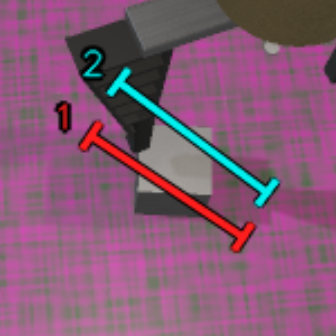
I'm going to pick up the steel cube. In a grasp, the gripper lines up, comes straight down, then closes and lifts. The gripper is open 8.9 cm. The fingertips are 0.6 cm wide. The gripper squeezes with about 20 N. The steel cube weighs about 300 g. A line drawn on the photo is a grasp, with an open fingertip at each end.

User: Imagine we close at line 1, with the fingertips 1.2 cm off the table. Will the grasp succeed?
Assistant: Yes.
